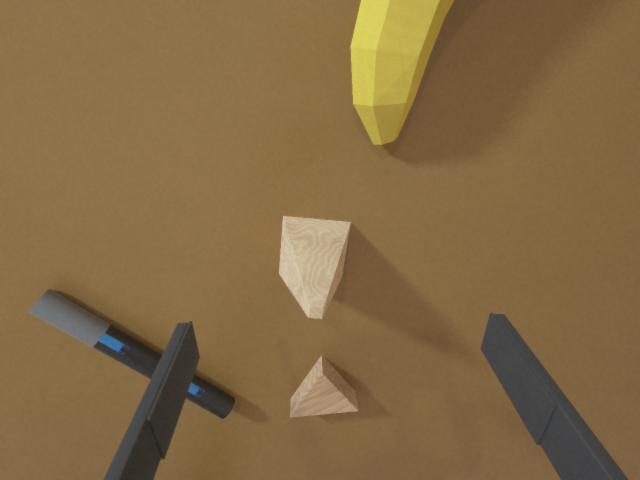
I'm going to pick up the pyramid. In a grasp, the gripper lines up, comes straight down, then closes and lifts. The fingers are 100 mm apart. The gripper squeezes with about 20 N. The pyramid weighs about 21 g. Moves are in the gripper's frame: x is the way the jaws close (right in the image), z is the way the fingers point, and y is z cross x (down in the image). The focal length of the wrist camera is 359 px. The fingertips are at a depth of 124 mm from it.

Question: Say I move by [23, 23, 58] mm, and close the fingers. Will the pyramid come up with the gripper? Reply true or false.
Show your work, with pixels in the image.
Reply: Open fingertips: [278, 293] and [470, 288]
Their height above the table: 33 mm
Way in: clear.
The fingers overlap it by 26 mm from their tips.
Width at the pads: 20 mm
Once gripped, the pads press on it about 15° from head-on.
Weight: about 21 g
Center of mass: [314, 264], 5 mm horizontally from the middle of where it's gripped
The pads can hold that.
Answer: true

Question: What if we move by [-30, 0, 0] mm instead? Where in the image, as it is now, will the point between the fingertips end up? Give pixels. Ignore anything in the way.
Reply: [254, 337]

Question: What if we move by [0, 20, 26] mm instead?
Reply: [335, 328]

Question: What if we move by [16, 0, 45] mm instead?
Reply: [367, 265]

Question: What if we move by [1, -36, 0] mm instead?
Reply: [348, 244]
